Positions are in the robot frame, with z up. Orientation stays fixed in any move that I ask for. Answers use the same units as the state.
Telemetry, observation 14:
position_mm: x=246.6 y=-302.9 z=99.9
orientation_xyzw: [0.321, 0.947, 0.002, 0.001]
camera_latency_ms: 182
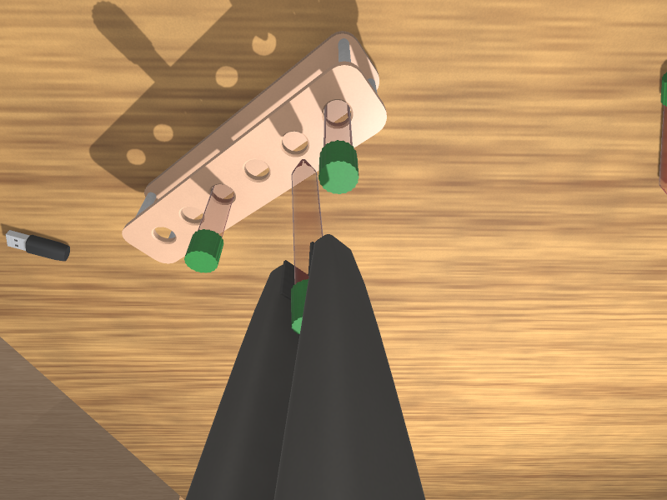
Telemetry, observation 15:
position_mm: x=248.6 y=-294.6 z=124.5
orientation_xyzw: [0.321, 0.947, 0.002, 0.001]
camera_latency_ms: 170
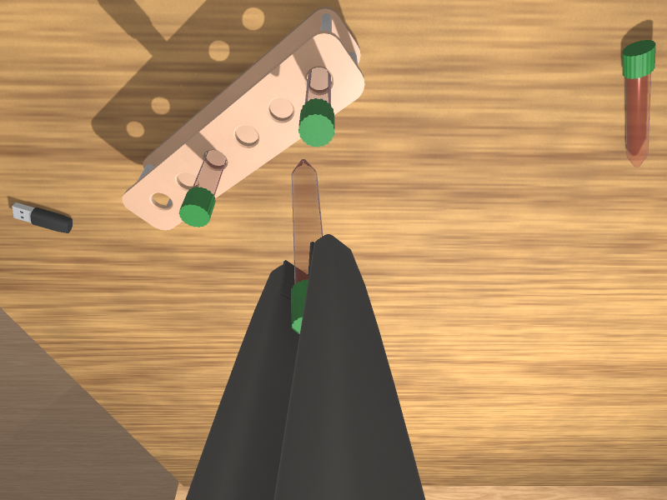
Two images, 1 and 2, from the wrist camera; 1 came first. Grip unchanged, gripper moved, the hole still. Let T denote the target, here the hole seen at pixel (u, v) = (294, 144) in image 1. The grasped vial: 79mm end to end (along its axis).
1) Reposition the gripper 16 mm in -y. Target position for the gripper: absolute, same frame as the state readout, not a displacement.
x=248.6 y=-310.6 z=124.5
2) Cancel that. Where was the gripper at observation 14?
x=246.6 y=-302.9 z=99.9
